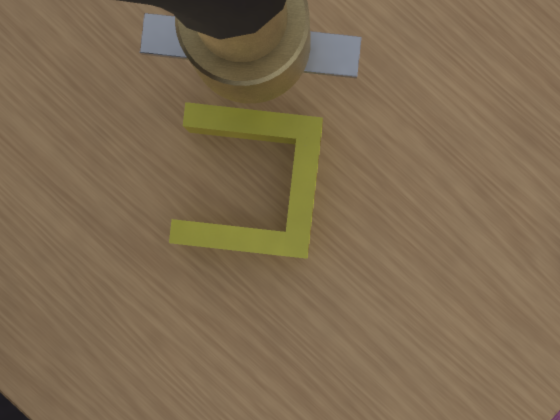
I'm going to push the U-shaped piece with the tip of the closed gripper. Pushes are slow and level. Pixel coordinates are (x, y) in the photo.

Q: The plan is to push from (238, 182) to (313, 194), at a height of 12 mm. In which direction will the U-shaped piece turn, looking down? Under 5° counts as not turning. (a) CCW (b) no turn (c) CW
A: b

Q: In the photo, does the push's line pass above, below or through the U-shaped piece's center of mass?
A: Through it

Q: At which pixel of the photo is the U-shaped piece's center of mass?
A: (261, 183)

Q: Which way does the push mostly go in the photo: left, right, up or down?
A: right
